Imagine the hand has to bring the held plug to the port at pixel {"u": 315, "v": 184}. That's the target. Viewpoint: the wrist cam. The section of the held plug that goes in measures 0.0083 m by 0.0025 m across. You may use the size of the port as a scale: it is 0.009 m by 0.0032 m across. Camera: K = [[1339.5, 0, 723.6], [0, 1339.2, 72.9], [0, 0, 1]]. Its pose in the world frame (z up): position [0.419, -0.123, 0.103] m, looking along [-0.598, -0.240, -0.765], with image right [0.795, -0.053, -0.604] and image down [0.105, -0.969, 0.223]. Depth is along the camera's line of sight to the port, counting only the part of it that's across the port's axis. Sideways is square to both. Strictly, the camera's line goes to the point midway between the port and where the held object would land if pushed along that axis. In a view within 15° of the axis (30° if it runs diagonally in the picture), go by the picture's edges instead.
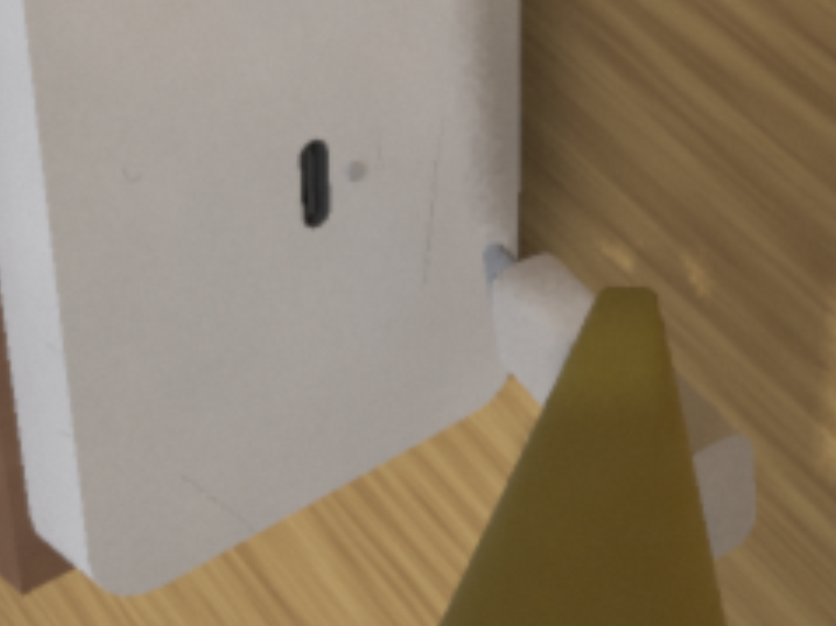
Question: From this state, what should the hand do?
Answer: Tilt the held plug's back end 13.2° toward the top of the picture and 12.1° away from the viewer, pivoting on its leading end. Roll it 9.8° clockwise, as seen from its back end. Move the held plug 0.001 m toward the top of the picture and 0.021 m toward the viewer. Then push it straight in.
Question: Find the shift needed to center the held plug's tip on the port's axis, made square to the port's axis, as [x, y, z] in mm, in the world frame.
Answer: [1.7, 12.9, 16.0]
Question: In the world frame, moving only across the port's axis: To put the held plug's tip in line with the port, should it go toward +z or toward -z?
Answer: +z
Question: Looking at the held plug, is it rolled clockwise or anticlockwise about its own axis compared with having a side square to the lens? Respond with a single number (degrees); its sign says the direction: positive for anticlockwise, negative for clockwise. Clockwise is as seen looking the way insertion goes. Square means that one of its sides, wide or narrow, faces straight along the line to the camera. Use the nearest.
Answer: -28.4
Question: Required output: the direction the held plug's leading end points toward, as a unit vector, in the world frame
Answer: [-0.94, 0.19, -0.30]
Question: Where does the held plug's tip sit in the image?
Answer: (496, 275)
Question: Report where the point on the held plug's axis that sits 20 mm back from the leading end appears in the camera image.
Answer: (593, 375)
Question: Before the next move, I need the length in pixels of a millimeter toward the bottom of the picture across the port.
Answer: 10.9
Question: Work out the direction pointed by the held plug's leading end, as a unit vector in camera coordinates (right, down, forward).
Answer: [-0.57, -0.35, 0.74]
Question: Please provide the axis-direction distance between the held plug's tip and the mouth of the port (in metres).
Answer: 0.008
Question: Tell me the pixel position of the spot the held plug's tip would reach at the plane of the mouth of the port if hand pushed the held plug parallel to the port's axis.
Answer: (446, 253)
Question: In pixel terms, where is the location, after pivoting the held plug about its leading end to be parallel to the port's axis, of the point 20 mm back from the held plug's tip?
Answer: (644, 343)
